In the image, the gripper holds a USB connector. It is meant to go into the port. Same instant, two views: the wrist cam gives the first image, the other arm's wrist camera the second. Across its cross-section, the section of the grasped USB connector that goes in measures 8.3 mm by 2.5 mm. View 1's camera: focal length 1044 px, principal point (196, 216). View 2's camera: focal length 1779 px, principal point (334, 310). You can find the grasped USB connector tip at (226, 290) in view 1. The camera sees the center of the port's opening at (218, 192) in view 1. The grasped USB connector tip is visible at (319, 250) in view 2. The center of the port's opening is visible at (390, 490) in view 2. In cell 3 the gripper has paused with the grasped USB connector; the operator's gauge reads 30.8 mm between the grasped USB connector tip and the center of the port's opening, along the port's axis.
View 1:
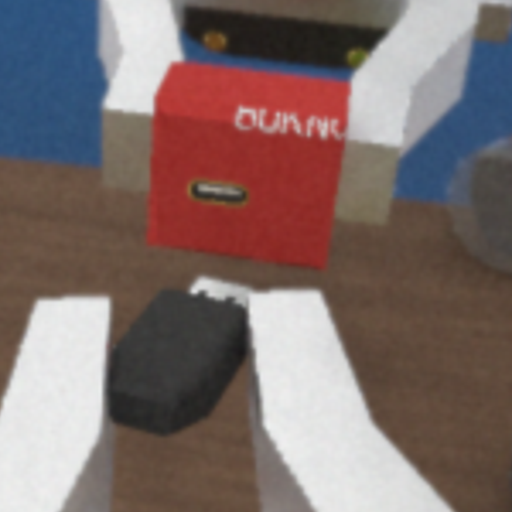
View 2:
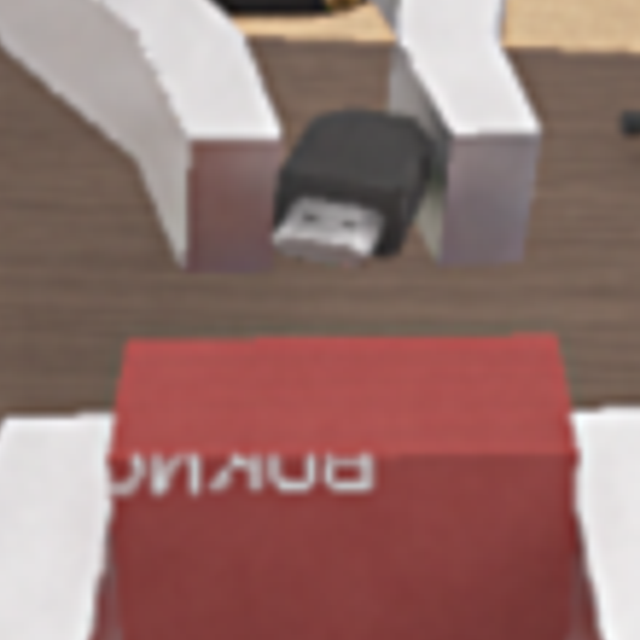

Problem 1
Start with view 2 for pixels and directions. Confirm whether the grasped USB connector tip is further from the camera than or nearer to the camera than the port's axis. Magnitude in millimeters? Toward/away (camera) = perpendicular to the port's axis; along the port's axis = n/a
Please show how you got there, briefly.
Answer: View 2: leading end at (319, 250), port at (390, 490)
View 1: leading end at (226, 290), port at (218, 192)
Let g be the gap along the axis, d the offset away from view 2's camera, and s the offset to the right in view 2
s ≈ -5.3 mm
In view 2 it looks 21.2 mm out along the axis: 0.58 g - 0.81 d - 0.03 s = 21.2
In view 1 it looks 11.6 mm out along the axis: 0.5 g + 0.85 d + 0.15 s = 11.6
Solving: g = 31.1 mm, d = -3.7 mm
So: 3.7 mm nearer

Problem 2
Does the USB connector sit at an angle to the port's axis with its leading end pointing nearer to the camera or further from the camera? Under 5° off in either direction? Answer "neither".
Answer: neither

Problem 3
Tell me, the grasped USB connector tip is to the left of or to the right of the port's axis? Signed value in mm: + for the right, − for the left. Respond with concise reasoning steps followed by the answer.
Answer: Leading end at (319, 250), port at (390, 490)
Gap along the axis ≈ 30.8 mm
Pushed straight in, it lands at (317, 450)
Its miss has a component of 72.8 px to the left
Scale that way ≈ 13.71 px/mm
Offset = 72.8 / 13.71 = 5.3 mm
So: -5.3

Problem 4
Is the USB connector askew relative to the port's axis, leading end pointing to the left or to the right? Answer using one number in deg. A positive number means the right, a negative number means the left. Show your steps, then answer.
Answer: Leading end at (319, 250)
20 mm back along its center line: (368, 156)
If it were straight, that would be at (320, 154)
The difference has a component of 48.1 px to the right
At about 10.3 px/mm, that's 48.1 / 10.3 = 4.7 mm
Its tail end leans asin(4.7 / 20) = 14° that way, so its leading end points to the left
So: -14
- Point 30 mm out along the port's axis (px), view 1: (184, 303)
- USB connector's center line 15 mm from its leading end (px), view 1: (179, 356)
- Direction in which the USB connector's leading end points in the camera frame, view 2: [-0.23, 0.48, -0.84]
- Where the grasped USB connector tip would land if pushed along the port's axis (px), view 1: (254, 177)

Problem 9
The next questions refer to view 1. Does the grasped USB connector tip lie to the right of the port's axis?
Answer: Yes

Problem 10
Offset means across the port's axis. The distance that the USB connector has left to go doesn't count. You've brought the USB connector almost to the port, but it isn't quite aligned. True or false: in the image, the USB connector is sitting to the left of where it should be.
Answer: False
